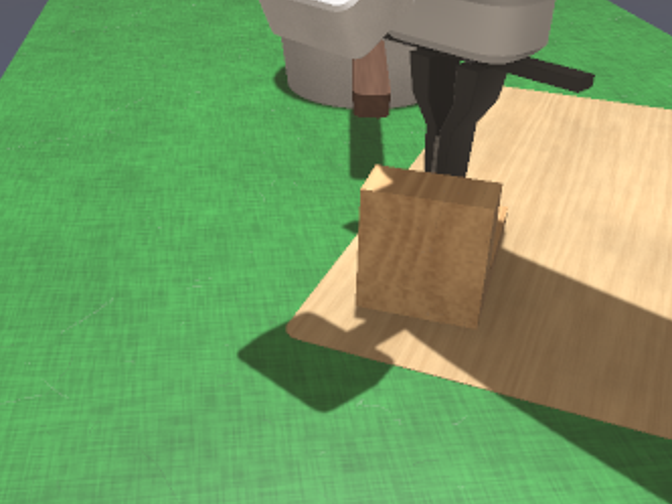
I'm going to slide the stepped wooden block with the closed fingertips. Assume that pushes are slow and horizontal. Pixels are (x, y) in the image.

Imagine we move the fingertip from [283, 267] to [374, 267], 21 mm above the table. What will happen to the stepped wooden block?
It slides, and turns counterclockwise by about 15° (seen from above).
